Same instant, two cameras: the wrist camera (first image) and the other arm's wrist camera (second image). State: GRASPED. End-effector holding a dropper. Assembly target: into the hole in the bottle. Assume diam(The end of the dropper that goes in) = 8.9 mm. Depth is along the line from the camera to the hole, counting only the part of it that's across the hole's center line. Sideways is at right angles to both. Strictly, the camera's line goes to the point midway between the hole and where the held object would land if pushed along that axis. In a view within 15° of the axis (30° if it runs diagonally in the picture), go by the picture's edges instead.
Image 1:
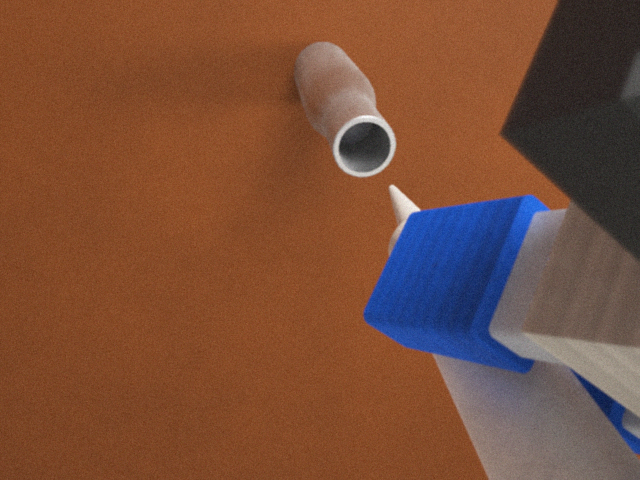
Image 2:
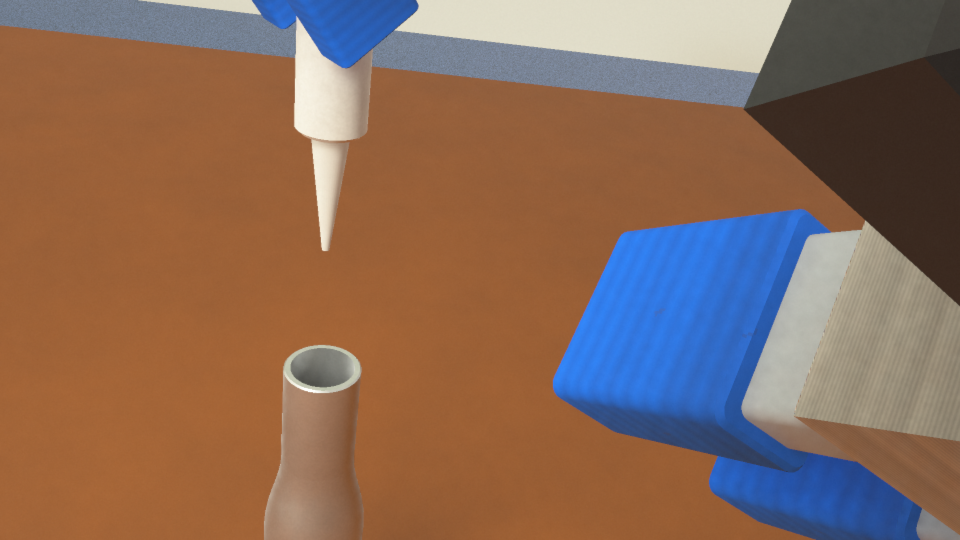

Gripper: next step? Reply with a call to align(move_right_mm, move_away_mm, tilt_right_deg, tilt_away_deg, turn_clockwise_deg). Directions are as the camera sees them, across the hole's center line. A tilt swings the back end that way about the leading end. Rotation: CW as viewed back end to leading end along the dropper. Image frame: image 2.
align(0.9, 1.0, 0, 0, 0)
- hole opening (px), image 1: [364, 147]
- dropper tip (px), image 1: [391, 188]
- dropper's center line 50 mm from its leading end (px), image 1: [457, 297]
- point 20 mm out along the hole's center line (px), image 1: [377, 170]
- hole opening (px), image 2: [322, 367]
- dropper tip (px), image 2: [325, 249]
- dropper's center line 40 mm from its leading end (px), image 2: [332, 87]
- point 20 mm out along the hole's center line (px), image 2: [326, 303]
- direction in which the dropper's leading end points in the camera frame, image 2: [-0.13, 0.86, 0.50]
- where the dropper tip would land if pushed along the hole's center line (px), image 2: [319, 369]
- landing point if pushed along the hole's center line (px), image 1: [366, 143]
